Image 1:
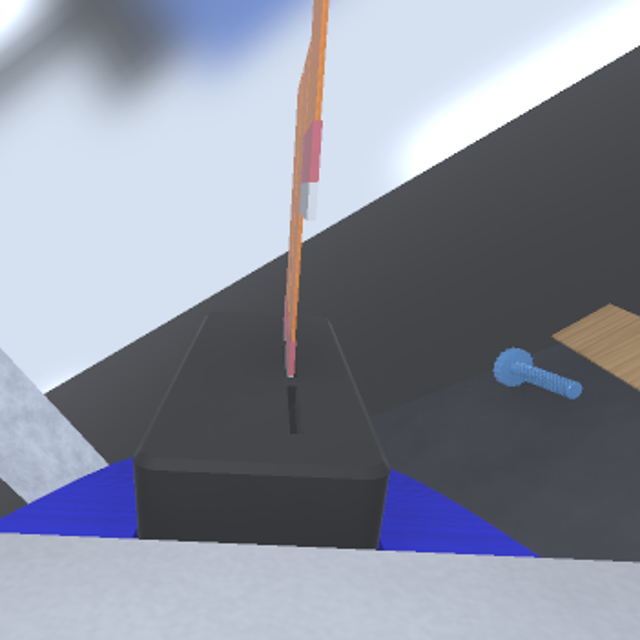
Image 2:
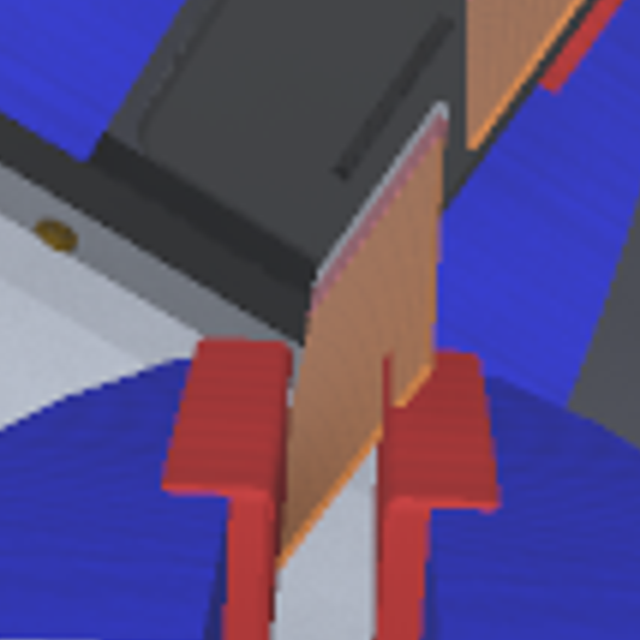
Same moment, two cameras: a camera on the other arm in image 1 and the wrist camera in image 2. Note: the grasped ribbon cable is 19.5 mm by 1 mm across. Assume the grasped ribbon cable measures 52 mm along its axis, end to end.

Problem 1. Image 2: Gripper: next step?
It's lined up and straight, so guide it straight in.
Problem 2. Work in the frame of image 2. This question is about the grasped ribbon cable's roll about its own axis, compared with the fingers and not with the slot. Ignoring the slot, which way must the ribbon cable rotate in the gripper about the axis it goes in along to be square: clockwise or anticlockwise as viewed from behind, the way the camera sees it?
anticlockwise
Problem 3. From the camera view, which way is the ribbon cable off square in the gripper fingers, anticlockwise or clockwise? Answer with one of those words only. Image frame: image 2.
clockwise
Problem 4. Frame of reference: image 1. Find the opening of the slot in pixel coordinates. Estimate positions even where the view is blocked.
(293, 405)
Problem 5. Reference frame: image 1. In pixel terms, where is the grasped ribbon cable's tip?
(306, 216)
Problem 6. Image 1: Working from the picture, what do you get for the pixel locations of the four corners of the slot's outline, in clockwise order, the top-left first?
(286, 383), (296, 383), (301, 433), (290, 433)
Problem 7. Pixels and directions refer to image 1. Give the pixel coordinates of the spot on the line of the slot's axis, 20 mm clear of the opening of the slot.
(303, 268)
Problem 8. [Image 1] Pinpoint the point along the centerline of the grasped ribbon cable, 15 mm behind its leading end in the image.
(315, 81)
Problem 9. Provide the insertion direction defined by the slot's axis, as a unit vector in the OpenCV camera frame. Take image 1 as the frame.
[-0.04, 0.90, 0.42]
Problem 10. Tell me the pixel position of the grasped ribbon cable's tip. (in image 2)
(381, 190)
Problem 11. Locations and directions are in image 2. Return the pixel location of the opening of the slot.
(392, 100)
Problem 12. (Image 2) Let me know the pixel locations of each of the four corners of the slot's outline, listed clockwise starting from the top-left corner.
(440, 16), (454, 25), (345, 181), (332, 173)
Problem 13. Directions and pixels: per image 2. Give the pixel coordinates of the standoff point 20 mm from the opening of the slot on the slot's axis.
(383, 167)
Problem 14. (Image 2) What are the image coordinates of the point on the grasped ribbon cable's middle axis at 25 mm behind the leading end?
(365, 305)
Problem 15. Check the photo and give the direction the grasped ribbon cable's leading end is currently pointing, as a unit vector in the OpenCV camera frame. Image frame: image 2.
[0.07, -0.40, 0.91]
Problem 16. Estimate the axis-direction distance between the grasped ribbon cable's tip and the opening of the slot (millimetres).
27
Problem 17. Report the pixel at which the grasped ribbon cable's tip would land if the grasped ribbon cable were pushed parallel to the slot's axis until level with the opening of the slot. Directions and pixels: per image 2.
(393, 99)
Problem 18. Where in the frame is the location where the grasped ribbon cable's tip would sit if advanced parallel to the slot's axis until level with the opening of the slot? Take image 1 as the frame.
(293, 405)
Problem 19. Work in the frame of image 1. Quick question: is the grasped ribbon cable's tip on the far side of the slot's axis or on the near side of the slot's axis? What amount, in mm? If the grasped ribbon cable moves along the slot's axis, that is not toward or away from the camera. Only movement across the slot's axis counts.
0 mm
